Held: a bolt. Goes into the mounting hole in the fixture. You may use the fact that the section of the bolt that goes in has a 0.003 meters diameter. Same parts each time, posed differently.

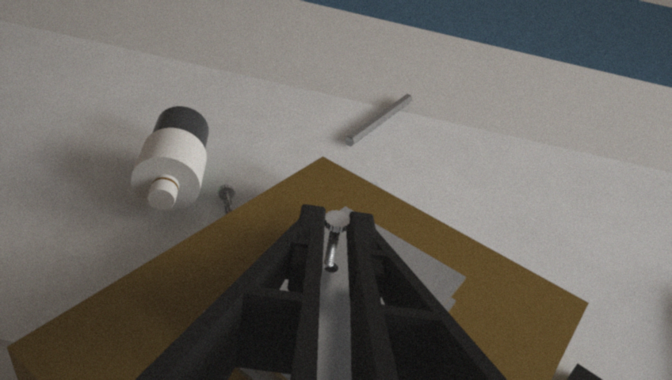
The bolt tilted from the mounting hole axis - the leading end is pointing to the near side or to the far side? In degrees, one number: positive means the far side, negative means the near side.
0

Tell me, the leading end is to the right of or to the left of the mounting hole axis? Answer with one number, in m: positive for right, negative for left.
-0.001

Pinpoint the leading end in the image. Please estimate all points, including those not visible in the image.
[328, 263]

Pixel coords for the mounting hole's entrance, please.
[331, 267]

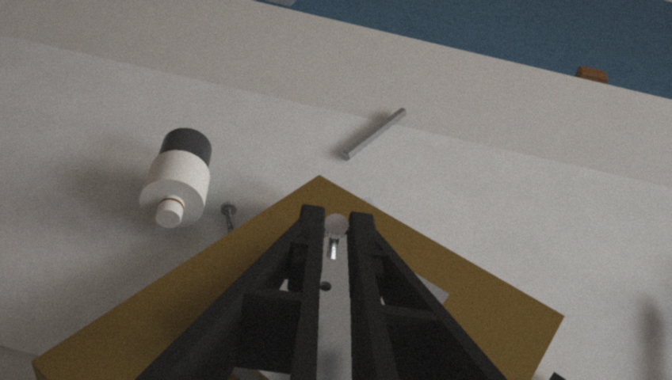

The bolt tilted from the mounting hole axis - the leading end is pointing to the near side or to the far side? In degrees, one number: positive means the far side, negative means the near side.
+16

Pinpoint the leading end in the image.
[331, 256]

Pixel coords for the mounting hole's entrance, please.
[325, 286]

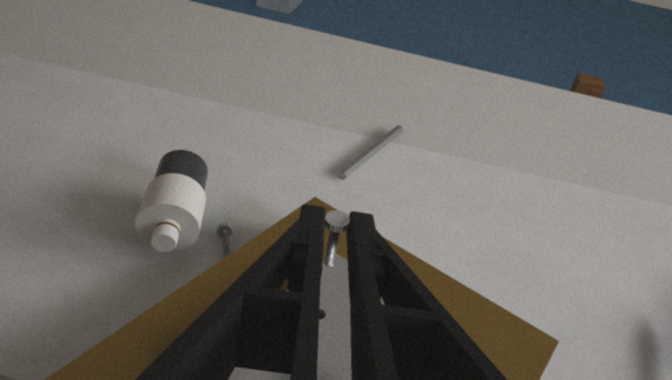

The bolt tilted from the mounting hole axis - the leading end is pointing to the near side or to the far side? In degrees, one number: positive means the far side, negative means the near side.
0

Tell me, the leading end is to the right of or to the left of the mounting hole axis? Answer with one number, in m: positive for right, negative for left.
0.000

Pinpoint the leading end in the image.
[328, 263]

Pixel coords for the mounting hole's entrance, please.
[319, 314]

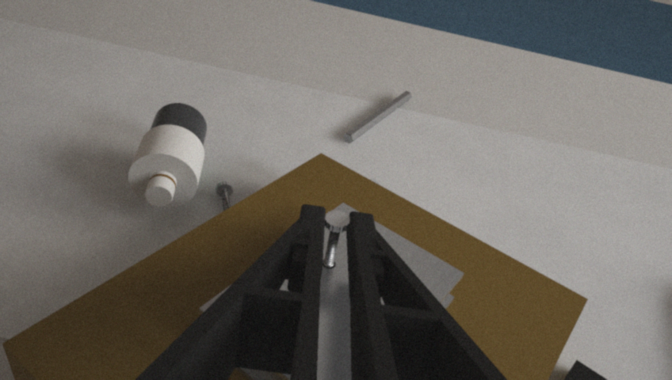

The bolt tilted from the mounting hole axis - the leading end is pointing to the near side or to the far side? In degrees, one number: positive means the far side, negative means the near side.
0

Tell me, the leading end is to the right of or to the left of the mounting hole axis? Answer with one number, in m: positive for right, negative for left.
0.000

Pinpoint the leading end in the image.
[328, 263]

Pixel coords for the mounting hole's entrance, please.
[328, 263]

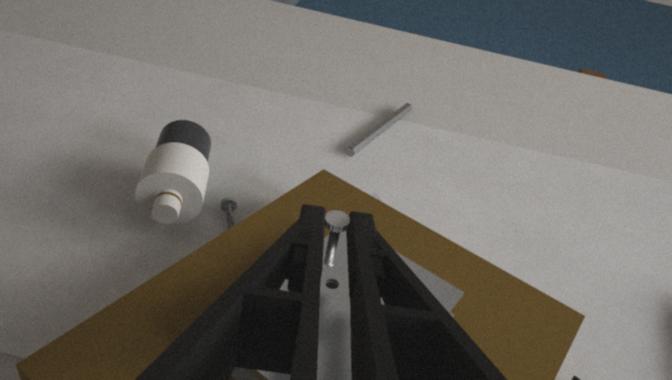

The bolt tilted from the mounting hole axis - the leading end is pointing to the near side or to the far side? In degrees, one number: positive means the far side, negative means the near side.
0

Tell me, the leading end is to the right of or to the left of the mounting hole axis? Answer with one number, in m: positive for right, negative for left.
-0.002

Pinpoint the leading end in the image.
[328, 263]

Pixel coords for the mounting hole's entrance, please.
[332, 283]

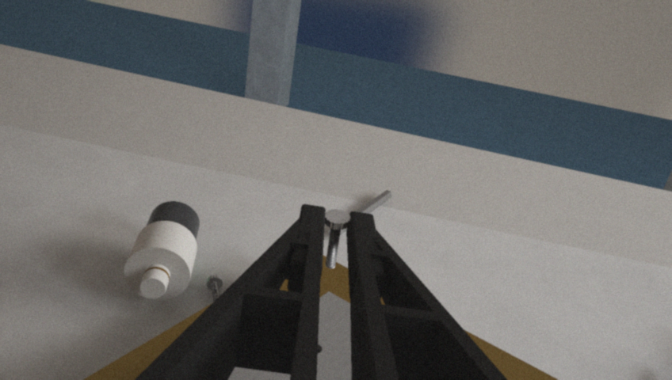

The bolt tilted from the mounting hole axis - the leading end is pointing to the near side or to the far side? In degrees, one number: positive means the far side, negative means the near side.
+5

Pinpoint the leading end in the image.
[330, 265]

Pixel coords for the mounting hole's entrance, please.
[315, 348]

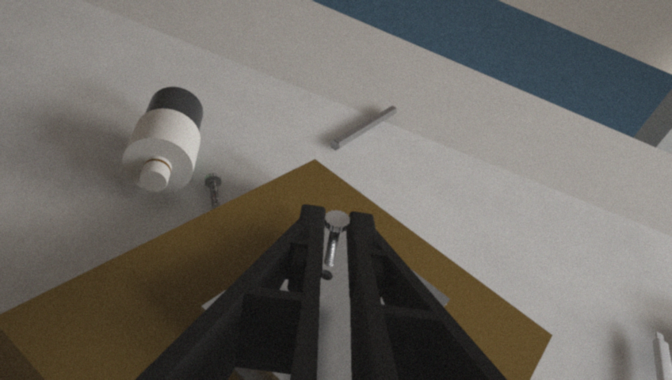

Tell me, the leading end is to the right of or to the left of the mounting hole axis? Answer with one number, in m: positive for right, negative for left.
-0.001

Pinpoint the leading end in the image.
[328, 263]

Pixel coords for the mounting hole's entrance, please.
[326, 274]

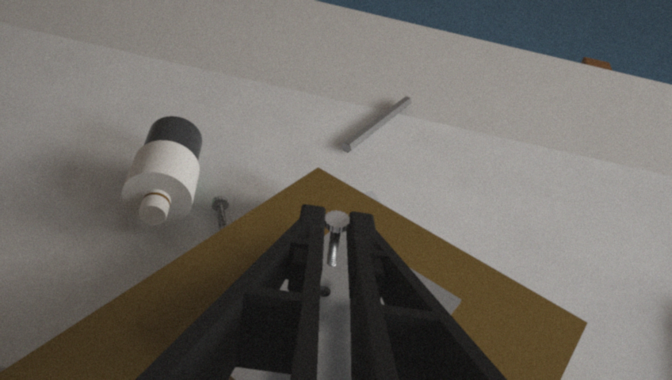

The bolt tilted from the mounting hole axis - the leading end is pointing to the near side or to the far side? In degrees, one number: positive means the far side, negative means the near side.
0

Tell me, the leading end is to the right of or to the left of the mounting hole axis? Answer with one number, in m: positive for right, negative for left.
+0.001

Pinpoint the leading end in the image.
[331, 263]

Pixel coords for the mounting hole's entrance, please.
[323, 291]
